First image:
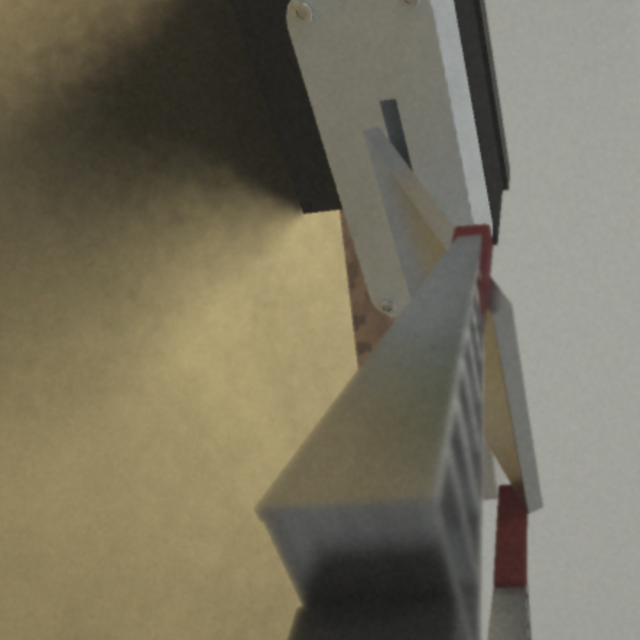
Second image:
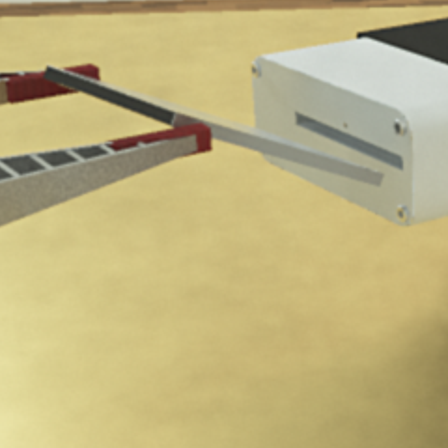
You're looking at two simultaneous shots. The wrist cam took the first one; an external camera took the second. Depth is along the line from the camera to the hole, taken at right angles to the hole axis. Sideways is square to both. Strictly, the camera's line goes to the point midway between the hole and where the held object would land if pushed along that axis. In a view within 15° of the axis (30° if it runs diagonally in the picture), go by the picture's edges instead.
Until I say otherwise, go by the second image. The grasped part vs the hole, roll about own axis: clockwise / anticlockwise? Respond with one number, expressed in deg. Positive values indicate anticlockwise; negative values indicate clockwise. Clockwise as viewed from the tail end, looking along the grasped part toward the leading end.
0
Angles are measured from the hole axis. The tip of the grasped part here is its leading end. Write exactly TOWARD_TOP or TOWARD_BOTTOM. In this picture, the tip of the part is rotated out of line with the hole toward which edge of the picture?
TOWARD_BOTTOM
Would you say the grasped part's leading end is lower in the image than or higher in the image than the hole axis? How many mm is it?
lower, 3 mm
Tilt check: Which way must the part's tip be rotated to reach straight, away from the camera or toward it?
The tip must be rotated 17° toward the camera.
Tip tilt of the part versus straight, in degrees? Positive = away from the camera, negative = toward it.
+17°
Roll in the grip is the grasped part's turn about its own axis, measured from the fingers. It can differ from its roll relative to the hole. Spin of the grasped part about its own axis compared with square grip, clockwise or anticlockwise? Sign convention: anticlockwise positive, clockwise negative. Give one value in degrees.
4
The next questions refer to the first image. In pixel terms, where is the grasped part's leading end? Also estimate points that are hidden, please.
(399, 232)
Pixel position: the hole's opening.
(413, 208)
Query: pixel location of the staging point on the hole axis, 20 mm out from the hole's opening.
(404, 239)
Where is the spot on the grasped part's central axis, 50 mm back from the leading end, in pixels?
(461, 330)
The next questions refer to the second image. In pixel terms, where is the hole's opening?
(346, 139)
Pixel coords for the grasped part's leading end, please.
(314, 156)
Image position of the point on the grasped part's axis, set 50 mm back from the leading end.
(198, 121)
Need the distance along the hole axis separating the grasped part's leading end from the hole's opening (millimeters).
13 mm
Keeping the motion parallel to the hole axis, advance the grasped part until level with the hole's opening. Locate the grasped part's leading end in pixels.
(348, 148)
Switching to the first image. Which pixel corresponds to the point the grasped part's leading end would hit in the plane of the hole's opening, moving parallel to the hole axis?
(405, 212)
